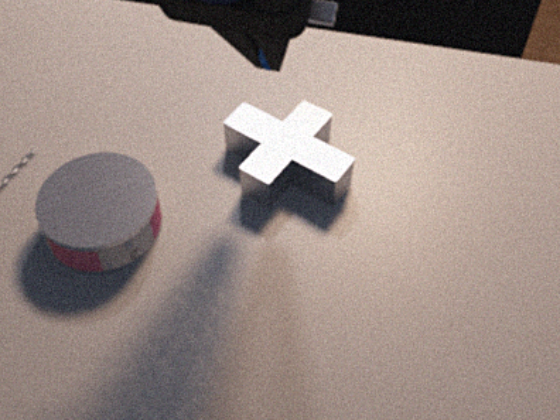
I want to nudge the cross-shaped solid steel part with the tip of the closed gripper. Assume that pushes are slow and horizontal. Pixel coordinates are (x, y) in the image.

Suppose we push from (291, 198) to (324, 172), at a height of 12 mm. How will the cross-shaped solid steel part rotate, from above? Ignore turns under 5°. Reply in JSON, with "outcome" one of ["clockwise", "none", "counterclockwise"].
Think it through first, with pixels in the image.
In the image, it goes mostly right.
The center of mass is at (287, 153).
The push's line passes below the center of mass.
Pushing right, below the center of mass, turns it counterclockwise.
Answer: {"outcome": "counterclockwise"}
